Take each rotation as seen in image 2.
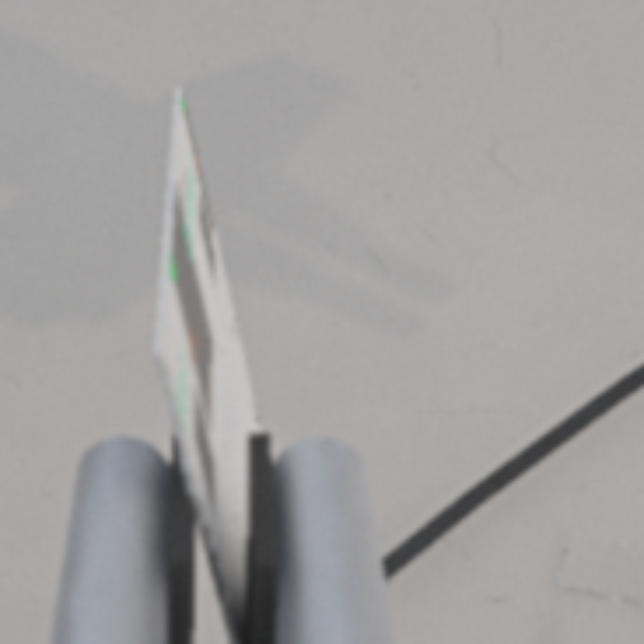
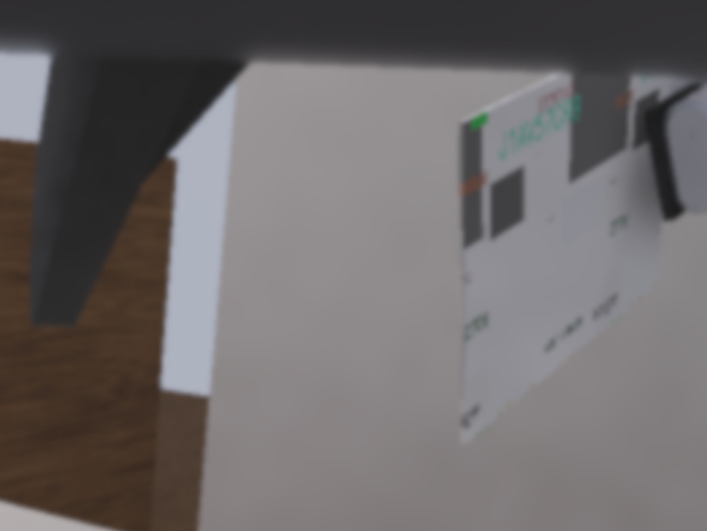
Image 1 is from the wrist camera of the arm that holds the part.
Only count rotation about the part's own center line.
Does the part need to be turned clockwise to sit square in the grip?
No
